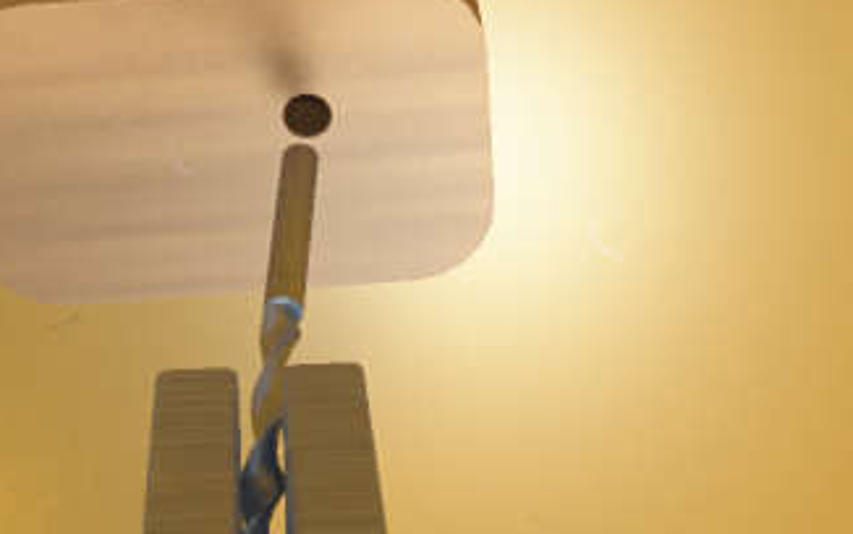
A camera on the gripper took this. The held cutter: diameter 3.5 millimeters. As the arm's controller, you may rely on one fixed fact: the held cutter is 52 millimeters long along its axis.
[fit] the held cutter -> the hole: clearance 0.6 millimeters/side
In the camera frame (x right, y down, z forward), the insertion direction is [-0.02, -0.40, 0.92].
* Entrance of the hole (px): [307, 115]
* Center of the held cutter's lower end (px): [300, 156]
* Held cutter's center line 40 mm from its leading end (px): [267, 454]
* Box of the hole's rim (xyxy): [283, 94, 330, 136]
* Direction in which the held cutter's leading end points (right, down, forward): [0.03, -0.51, 0.86]
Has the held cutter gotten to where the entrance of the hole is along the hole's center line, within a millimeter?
No
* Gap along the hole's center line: 7.4 mm
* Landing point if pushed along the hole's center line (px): [301, 121]
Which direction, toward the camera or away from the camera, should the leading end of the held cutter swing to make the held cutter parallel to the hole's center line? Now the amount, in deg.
Away, 8 degrees
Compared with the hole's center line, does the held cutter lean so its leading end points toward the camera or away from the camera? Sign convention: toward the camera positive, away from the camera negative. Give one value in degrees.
8
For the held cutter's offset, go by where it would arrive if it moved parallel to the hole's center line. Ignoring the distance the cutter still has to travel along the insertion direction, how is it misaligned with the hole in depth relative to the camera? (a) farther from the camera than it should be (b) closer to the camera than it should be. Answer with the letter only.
a
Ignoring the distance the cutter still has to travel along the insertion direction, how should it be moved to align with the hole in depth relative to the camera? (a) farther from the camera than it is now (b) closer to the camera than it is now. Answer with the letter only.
b
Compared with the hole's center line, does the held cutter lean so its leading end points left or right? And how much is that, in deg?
Right, 3 degrees
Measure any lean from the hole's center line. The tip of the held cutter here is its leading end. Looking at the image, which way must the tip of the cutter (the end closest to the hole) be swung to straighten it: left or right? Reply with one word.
left
